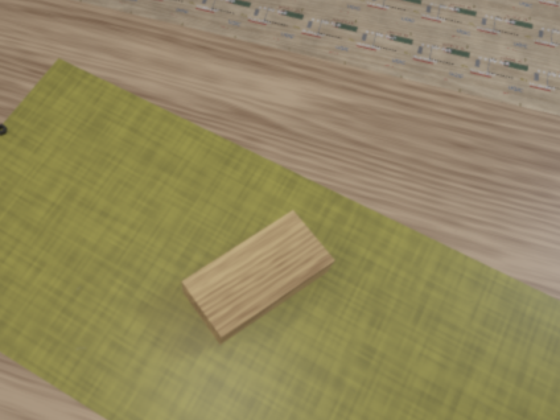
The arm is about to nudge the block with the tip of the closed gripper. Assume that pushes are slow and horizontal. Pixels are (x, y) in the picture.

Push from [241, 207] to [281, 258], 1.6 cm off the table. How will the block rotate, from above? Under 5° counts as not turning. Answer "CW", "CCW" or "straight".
CW
